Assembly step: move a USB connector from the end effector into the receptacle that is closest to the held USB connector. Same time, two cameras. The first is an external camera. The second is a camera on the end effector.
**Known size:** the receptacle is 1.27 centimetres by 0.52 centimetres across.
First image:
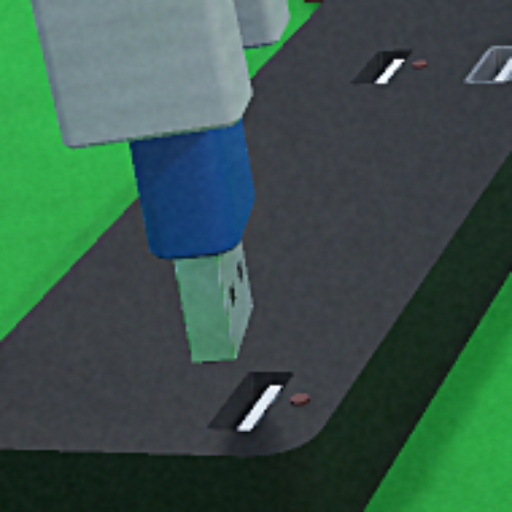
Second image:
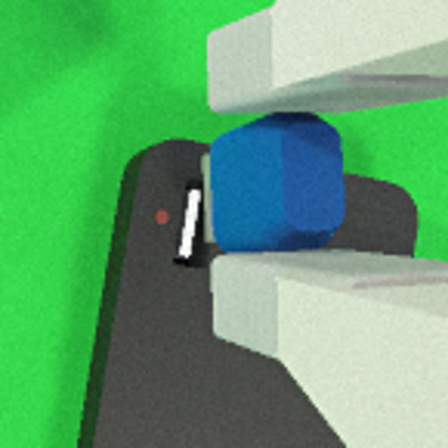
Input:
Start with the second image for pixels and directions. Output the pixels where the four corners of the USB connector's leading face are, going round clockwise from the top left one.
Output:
[202, 155], [233, 155], [237, 242], [205, 243]

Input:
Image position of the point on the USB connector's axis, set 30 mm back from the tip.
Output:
[290, 182]

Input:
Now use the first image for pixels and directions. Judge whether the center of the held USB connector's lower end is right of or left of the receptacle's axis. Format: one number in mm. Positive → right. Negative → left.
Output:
-1.6

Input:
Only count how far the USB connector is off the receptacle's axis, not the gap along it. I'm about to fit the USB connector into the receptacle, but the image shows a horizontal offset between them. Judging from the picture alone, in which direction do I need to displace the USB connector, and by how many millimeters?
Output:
Right, 1.6 mm.

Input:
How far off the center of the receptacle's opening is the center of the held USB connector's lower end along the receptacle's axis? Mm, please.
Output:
9.0 mm

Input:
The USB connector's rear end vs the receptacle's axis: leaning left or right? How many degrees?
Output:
0°

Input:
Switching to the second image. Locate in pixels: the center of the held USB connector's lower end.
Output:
[219, 199]

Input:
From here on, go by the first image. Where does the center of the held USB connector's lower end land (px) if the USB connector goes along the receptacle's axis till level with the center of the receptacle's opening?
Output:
[237, 415]

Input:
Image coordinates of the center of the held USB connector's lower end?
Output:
[223, 335]

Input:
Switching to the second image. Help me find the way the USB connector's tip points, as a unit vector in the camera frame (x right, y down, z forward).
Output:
[-0.29, 0.07, 0.96]

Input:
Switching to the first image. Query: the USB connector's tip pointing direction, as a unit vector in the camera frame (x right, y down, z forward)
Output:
[0.15, 0.92, 0.35]

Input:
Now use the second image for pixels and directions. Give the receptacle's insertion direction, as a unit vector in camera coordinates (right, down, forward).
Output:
[-0.29, 0.05, 0.96]

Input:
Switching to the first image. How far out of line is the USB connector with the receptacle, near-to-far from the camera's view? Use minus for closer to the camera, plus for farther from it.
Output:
-2.9 mm

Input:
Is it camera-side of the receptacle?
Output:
Yes.

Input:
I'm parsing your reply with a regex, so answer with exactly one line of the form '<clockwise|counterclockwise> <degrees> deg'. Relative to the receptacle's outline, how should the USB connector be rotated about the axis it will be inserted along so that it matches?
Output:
clockwise 12 deg

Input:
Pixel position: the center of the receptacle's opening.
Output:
[250, 400]

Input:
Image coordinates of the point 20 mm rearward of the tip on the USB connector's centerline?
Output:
[190, 153]

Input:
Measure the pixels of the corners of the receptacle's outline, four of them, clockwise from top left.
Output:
[248, 371], [295, 372], [253, 430], [205, 428]

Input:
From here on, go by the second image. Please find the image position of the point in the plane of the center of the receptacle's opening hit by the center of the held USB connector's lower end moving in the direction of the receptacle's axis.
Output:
[202, 201]

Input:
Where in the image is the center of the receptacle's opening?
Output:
[197, 223]

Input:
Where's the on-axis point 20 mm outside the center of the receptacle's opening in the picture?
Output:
[236, 220]

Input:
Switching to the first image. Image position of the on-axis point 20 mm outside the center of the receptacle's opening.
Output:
[219, 222]
